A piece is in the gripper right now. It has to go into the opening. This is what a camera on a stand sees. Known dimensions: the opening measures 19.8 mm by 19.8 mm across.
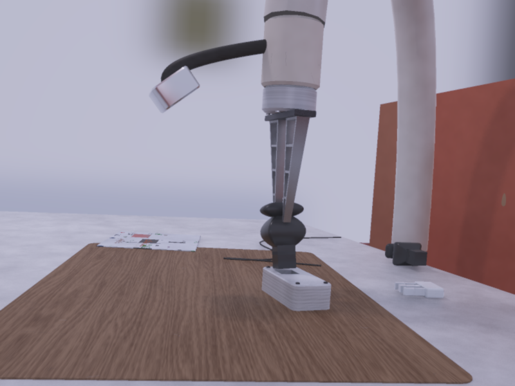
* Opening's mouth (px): [286, 271]
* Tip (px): [284, 268]
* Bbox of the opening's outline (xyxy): [274, 269, 299, 274]
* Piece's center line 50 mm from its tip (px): [282, 220]
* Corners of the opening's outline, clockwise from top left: [274, 270], [291, 269], [299, 273], [281, 274]
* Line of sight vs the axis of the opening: 79°
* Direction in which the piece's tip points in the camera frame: [0.04, 0.99, -0.10]
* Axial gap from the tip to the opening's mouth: 0.23 cm
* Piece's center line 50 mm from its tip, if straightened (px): [287, 220]
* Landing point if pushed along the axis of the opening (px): [284, 270]
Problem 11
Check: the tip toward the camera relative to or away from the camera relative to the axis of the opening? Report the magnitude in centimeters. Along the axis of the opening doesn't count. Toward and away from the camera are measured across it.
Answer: Unclear from this view: somewhere between 0.30 cm away and 2.40 cm away. A closer look or another angle would help.
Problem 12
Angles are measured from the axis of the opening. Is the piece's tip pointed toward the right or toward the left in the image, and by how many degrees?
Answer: Toward the right, 6°
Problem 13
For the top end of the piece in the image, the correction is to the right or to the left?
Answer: right
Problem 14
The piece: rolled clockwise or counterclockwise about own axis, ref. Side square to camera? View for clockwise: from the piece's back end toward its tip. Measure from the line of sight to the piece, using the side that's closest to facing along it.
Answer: Counterclockwise
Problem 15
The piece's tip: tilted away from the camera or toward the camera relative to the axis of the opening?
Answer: Toward
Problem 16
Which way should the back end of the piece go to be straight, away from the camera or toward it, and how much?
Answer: Toward the camera, 9 degrees.
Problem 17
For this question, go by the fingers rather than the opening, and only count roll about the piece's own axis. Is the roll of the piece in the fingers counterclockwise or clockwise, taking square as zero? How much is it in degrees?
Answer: 0°
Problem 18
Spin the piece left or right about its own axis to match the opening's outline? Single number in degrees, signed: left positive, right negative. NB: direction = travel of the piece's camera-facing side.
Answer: -5
